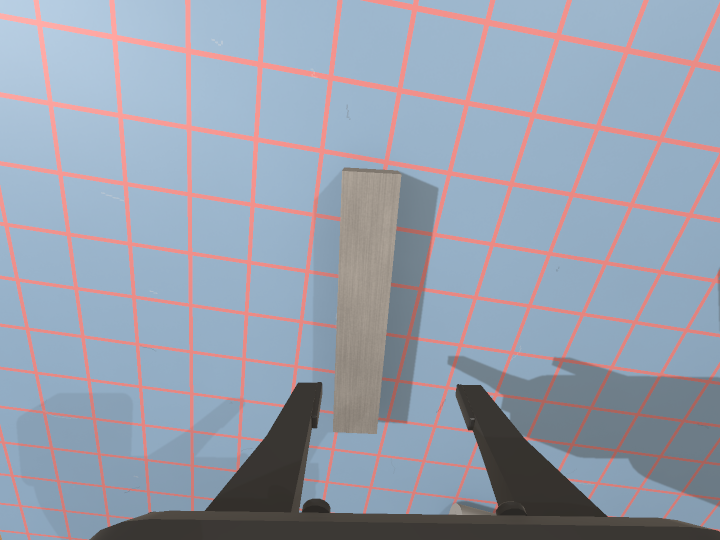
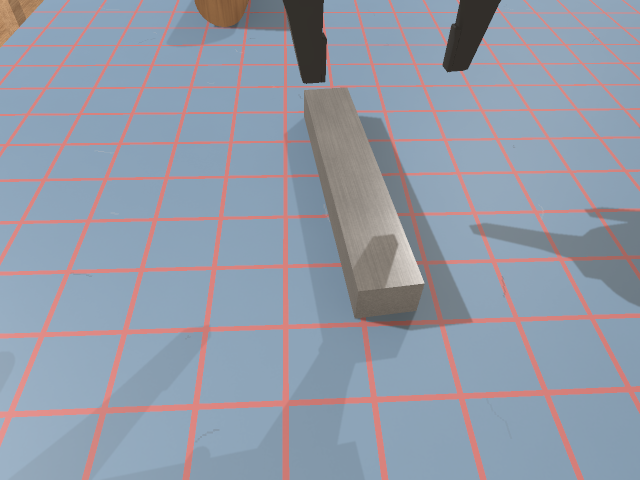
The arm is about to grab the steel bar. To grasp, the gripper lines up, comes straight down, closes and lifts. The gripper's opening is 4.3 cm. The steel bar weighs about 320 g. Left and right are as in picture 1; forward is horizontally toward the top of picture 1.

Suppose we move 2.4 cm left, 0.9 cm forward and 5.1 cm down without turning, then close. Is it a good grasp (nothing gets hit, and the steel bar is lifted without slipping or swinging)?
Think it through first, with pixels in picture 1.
Open fingertips: (281, 294) and (376, 296)
Their height above the table: 0.3 cm
Way in: a finger hits the steel bar at (380, 304).
Answer: No
